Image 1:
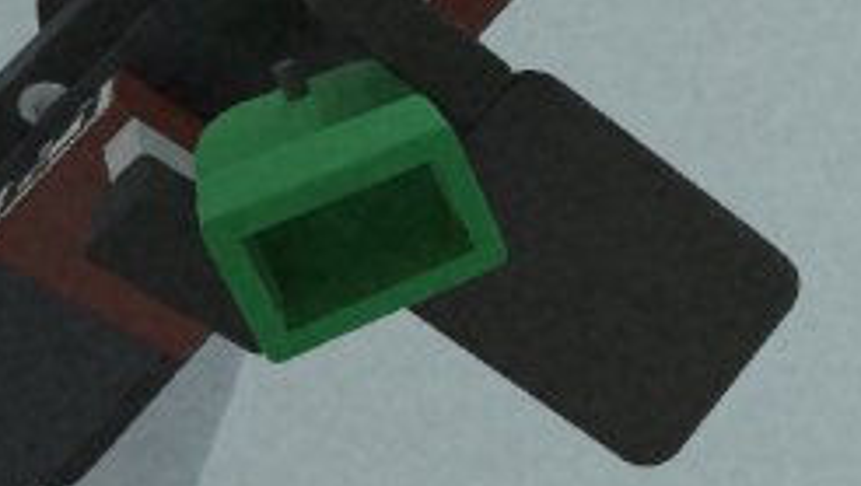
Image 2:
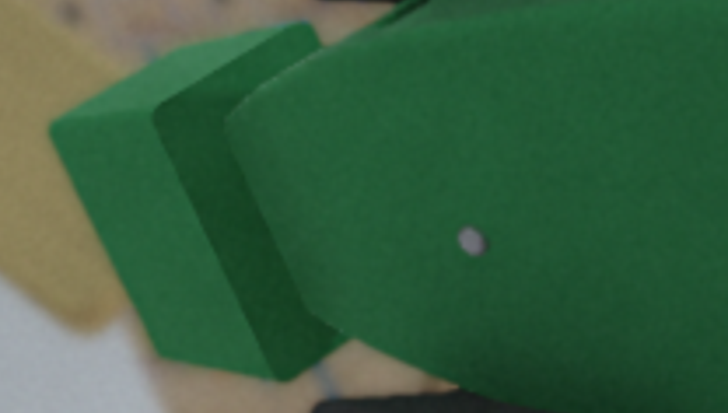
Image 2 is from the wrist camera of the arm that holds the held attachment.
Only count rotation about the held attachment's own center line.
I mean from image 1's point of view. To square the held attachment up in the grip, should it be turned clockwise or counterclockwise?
counterclockwise
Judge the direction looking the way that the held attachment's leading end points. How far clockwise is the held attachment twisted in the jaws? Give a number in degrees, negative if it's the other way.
-28.3
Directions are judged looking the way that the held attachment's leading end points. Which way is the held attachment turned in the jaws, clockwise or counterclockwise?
counterclockwise
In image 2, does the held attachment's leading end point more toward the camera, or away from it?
away
